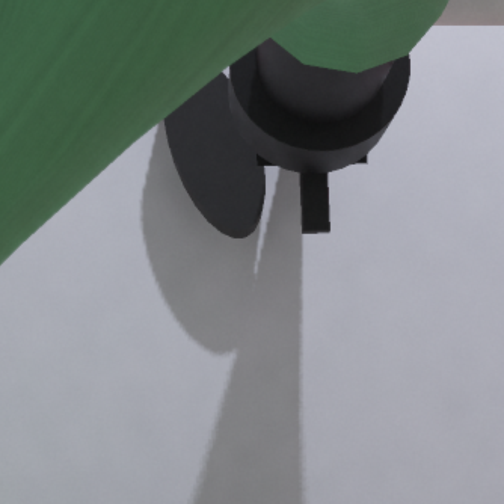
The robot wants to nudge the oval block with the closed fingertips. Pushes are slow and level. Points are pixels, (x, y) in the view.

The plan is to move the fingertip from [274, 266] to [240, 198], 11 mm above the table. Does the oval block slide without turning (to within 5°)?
Yes.
